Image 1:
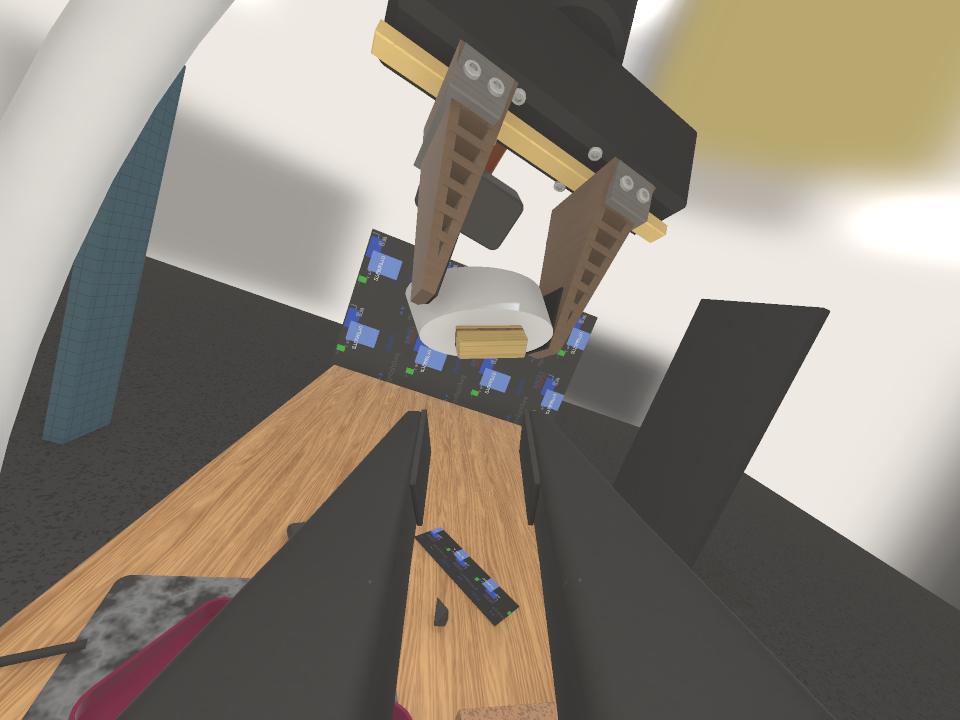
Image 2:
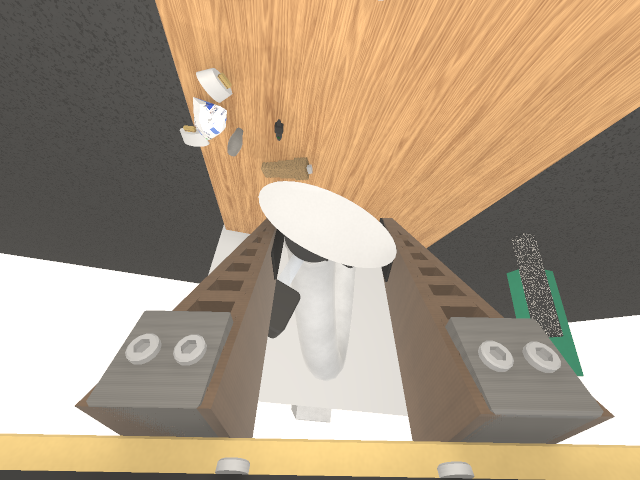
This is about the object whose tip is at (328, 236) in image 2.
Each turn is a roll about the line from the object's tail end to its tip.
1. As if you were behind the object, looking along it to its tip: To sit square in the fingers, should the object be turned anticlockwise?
yes
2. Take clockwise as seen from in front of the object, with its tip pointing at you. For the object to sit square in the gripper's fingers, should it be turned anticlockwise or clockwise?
clockwise
